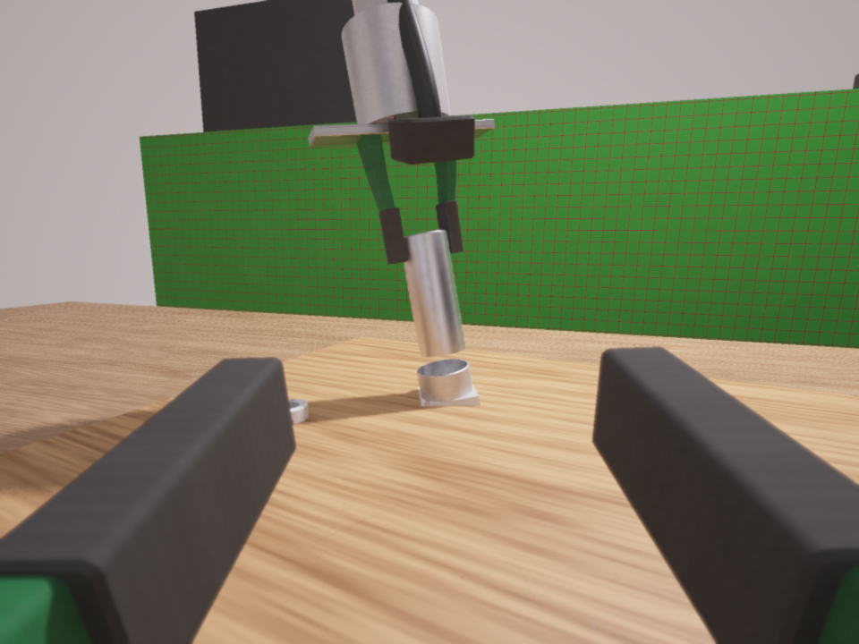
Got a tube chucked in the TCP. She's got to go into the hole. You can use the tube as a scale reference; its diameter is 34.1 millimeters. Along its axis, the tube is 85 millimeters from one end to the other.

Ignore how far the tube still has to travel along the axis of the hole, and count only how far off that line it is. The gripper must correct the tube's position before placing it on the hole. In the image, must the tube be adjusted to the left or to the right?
To the left
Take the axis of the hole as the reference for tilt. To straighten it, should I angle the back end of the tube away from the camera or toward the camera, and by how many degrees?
Toward the camera, 4 degrees
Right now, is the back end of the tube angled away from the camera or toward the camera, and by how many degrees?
Away from the camera, 4 degrees
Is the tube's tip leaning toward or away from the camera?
It's leaning toward the camera.
